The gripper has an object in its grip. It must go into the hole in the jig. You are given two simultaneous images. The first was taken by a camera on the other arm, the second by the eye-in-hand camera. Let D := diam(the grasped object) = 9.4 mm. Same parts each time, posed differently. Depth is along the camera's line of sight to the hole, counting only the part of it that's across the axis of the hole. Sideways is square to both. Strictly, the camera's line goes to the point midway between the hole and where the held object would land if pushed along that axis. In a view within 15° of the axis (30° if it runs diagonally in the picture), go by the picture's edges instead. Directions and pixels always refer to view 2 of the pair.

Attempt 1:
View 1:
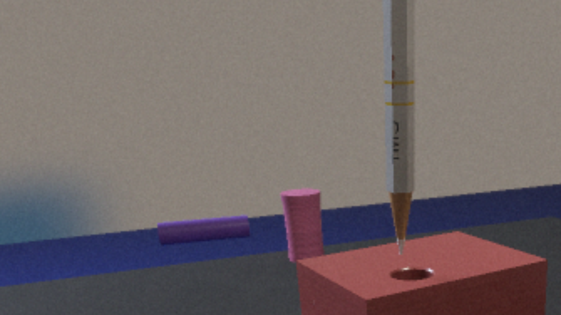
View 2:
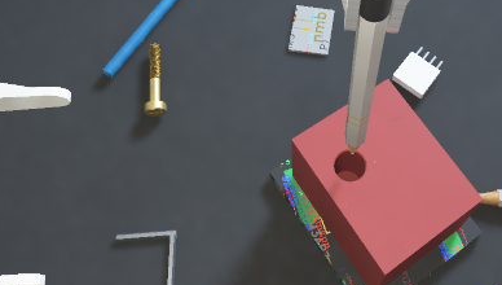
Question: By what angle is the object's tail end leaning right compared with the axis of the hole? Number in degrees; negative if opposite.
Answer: -1
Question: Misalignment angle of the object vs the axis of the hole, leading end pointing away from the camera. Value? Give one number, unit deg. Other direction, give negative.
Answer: 2
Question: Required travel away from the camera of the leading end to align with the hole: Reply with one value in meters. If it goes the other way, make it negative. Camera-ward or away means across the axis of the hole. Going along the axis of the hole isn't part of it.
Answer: -0.0037
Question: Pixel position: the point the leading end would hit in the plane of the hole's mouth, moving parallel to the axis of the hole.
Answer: (351, 158)
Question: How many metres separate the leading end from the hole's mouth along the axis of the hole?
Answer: 0.0069 m

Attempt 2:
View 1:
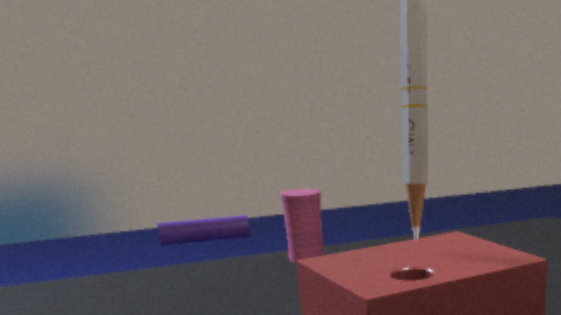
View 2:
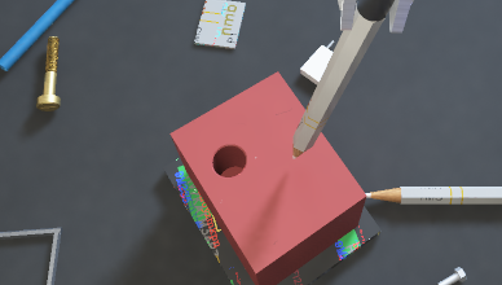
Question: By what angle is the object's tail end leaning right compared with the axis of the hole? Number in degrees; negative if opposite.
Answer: 10
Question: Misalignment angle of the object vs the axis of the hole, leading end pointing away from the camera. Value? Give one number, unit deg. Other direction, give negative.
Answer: 2
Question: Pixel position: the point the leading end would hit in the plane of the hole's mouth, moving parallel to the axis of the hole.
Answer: (294, 161)
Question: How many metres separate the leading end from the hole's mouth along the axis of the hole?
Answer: 0.0041 m

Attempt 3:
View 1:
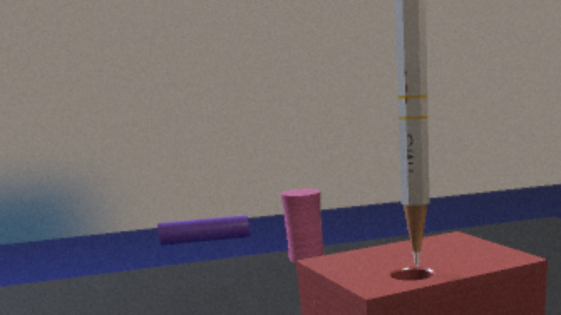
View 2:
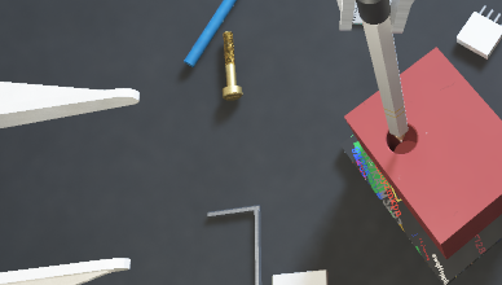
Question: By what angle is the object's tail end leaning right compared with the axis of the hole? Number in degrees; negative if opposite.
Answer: 3
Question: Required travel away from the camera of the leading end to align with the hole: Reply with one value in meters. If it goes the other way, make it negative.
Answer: 0.0017
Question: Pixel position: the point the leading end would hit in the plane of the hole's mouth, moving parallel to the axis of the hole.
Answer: (401, 142)
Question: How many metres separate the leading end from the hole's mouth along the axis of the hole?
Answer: 0.0024 m
